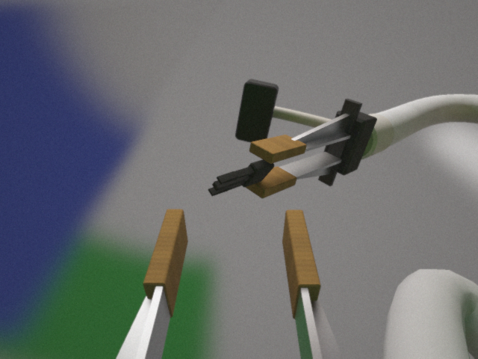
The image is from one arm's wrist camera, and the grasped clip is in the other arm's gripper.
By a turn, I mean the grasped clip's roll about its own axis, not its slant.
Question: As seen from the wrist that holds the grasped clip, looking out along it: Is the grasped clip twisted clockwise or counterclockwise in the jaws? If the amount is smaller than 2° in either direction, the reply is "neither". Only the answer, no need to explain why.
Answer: Counterclockwise
